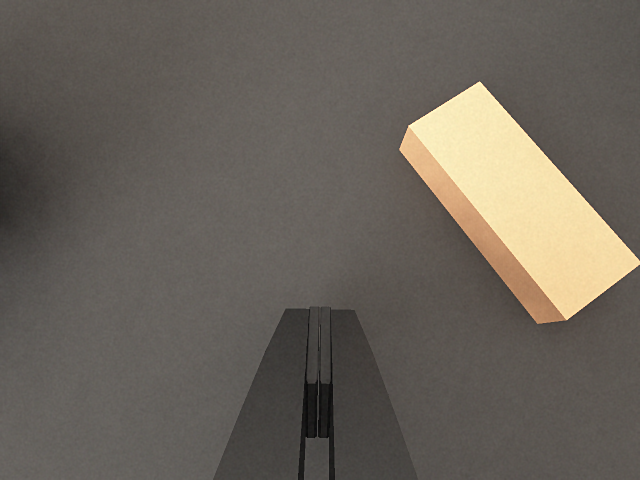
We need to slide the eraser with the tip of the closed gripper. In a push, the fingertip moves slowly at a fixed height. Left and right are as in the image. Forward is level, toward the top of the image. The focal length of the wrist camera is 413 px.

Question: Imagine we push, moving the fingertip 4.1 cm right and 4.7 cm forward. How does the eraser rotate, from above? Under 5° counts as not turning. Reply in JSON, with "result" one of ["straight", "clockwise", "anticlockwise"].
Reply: {"result": "clockwise"}

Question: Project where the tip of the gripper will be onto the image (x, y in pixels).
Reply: [486, 136]
